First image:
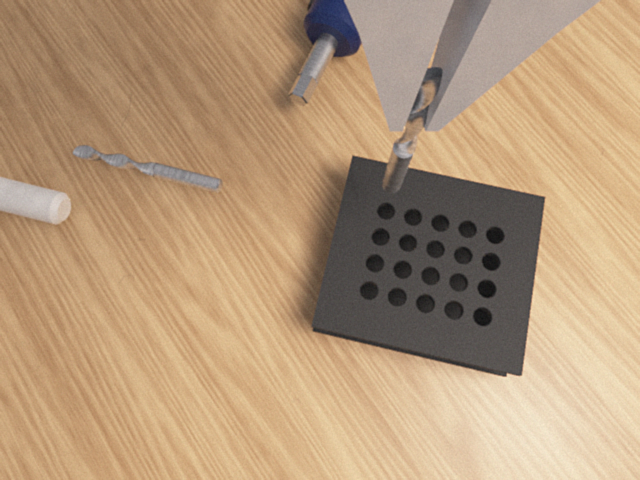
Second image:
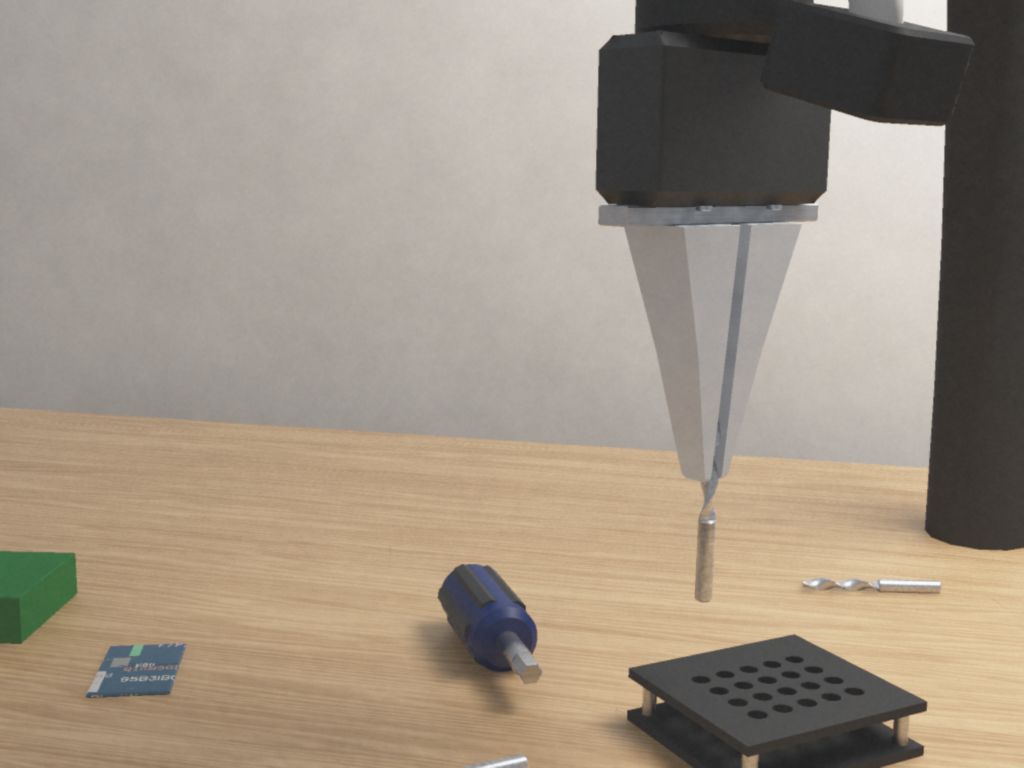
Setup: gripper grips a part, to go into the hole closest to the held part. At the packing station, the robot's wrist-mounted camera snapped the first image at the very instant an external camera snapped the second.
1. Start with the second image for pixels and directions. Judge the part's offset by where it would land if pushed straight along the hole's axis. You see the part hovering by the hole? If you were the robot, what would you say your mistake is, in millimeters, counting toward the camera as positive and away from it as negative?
+2.0 mm
